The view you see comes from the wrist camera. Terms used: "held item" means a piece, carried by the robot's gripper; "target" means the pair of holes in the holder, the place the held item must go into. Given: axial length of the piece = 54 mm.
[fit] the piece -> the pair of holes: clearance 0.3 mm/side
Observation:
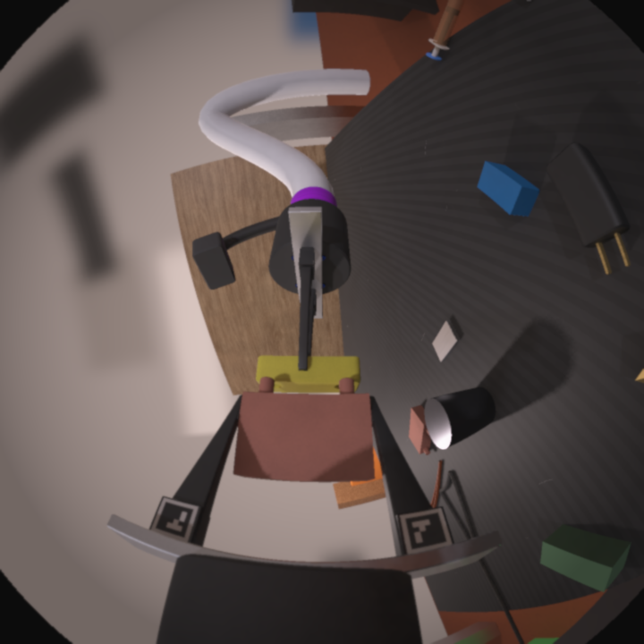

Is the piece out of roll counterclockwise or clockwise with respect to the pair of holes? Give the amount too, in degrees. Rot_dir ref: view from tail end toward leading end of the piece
0.0°
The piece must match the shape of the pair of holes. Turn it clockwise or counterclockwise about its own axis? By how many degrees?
0.0°
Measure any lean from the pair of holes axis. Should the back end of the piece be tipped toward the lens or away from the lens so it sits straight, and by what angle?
Away from the lens, 6.9°
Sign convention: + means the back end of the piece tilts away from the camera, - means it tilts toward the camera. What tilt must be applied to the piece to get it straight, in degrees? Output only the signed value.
+6.9
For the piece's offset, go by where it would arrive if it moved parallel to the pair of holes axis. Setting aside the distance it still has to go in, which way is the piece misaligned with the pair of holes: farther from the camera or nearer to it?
Nearer
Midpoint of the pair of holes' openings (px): (307, 386)
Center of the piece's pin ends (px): (306, 380)
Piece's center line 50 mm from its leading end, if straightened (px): (304, 473)
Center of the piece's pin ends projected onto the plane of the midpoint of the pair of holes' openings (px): (306, 375)
